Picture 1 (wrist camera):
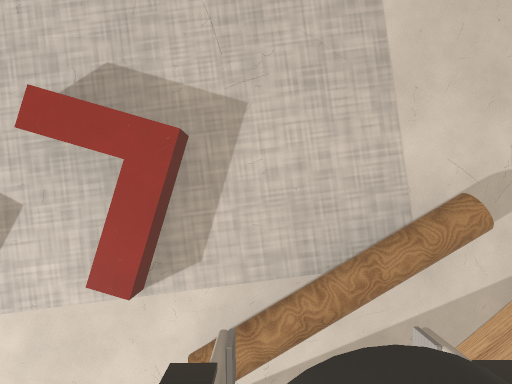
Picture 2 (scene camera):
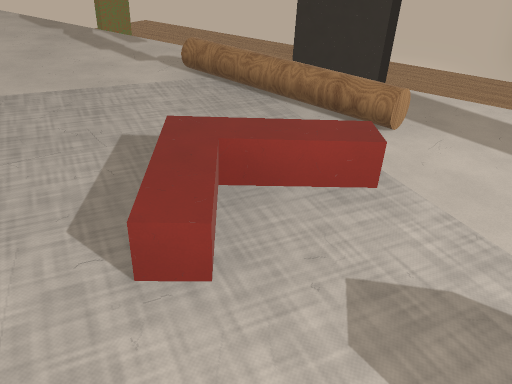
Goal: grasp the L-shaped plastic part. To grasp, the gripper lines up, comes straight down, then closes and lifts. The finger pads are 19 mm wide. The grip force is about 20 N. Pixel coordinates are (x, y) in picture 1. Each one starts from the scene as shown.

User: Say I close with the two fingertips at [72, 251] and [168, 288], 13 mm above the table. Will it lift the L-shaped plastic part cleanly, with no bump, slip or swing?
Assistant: Yes.

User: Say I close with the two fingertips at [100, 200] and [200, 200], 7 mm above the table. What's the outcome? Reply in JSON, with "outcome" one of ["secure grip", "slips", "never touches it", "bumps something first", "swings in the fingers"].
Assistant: {"outcome": "secure grip"}

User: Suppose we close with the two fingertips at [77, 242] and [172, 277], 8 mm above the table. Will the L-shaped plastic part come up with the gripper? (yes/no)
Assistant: yes

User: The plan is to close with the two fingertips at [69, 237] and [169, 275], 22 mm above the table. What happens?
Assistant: It's held firmly, and lifts cleanly.

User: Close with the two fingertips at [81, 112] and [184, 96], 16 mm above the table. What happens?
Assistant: A finger hits the L-shaped plastic part on the way in.

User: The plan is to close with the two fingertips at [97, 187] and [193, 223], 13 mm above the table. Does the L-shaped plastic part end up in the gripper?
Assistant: Yes
